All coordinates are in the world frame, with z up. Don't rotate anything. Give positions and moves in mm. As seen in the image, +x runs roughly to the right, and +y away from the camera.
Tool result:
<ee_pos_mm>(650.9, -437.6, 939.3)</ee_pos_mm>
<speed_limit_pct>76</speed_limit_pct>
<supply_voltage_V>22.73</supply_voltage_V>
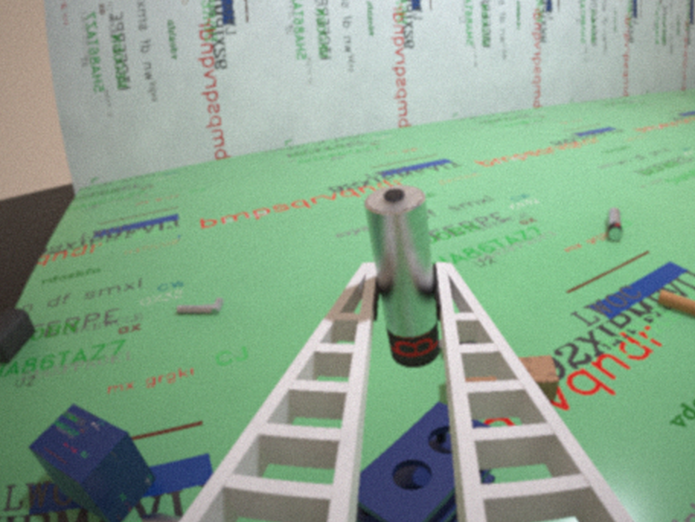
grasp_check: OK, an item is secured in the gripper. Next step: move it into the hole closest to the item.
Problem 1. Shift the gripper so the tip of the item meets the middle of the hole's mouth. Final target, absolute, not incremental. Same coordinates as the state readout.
(647.1, -435.2, 872.4)
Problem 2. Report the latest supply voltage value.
22.73 V
